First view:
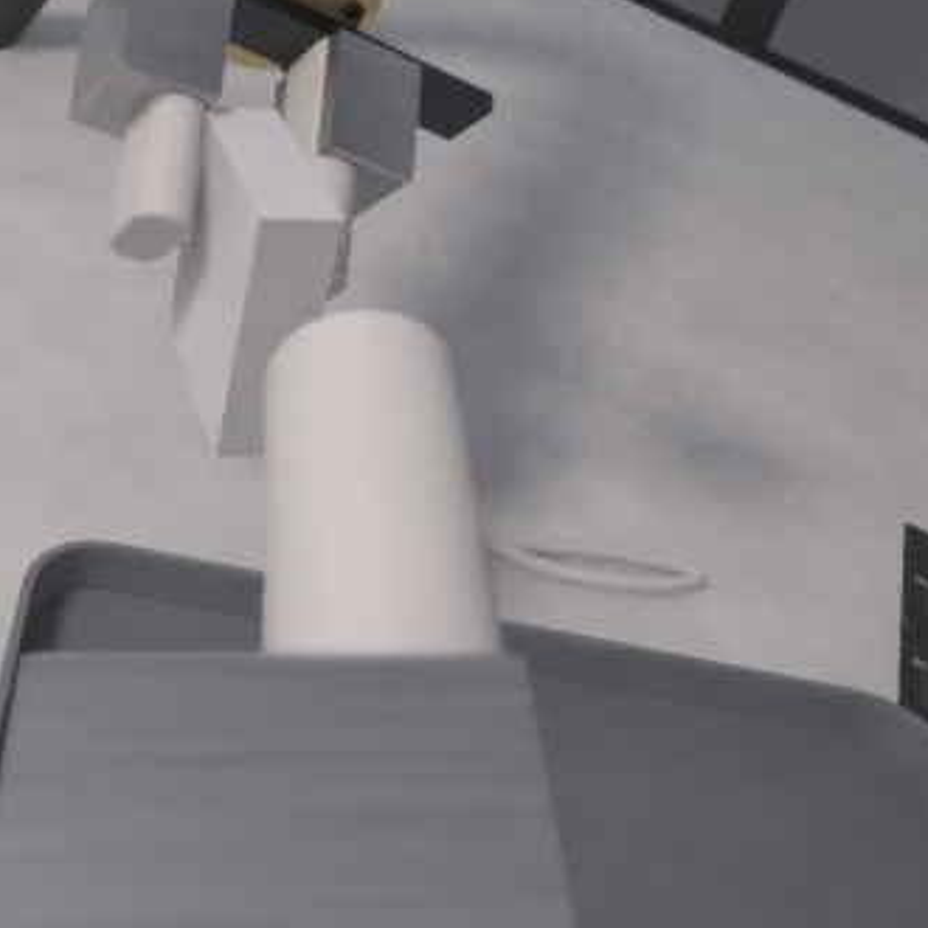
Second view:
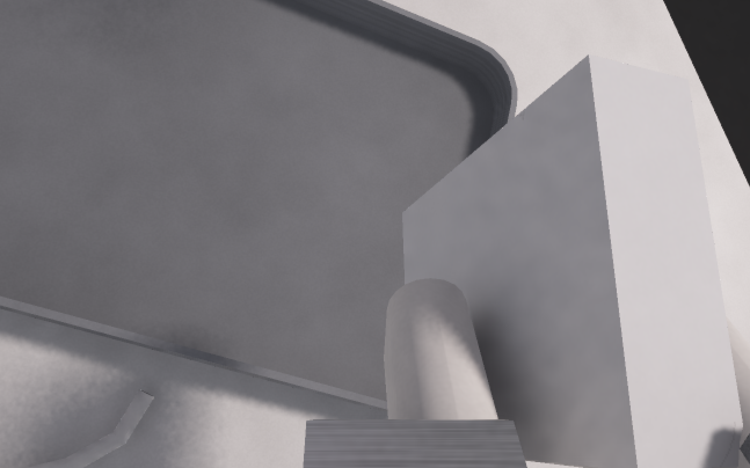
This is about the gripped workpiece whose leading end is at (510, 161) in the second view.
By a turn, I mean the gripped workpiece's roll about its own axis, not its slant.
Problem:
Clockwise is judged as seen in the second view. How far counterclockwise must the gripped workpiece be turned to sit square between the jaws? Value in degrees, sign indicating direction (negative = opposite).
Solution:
18.8
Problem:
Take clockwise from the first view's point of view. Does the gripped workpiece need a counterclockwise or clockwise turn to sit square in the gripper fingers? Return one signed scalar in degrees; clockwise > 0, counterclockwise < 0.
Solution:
18.8
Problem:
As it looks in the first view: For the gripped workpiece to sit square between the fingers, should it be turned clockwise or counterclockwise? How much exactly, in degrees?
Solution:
clockwise, 18.8 deg
